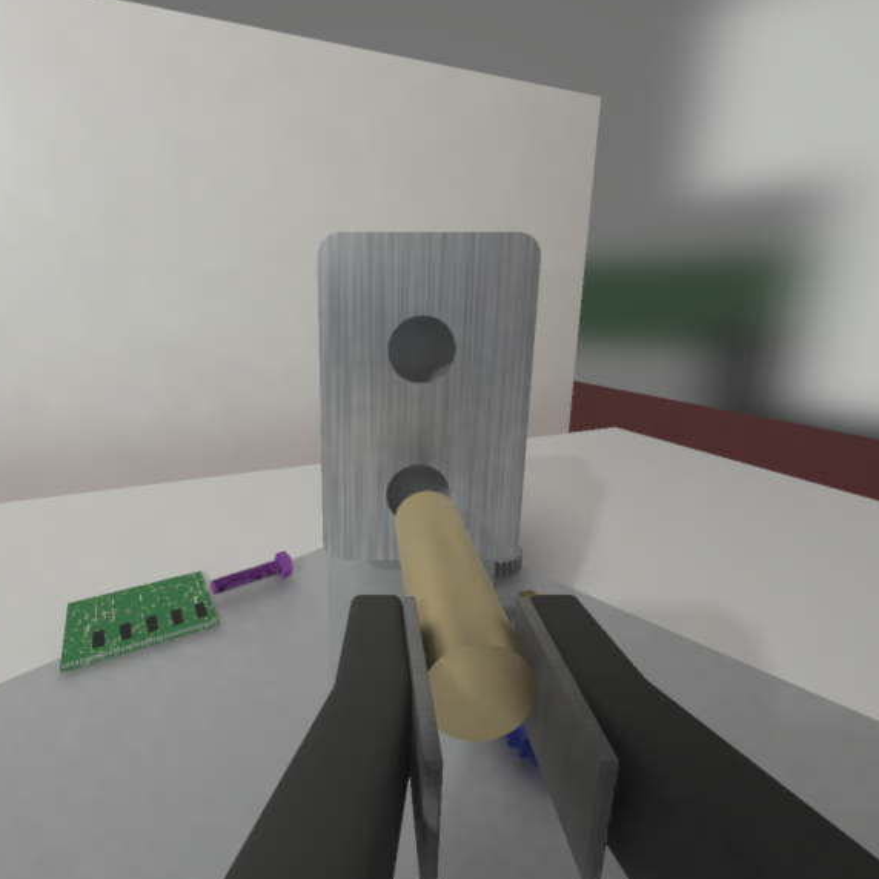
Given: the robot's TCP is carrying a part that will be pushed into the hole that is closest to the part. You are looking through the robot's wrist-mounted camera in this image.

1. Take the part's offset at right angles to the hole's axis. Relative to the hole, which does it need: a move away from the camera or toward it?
away
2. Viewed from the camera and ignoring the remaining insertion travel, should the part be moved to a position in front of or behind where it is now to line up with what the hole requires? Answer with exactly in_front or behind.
behind
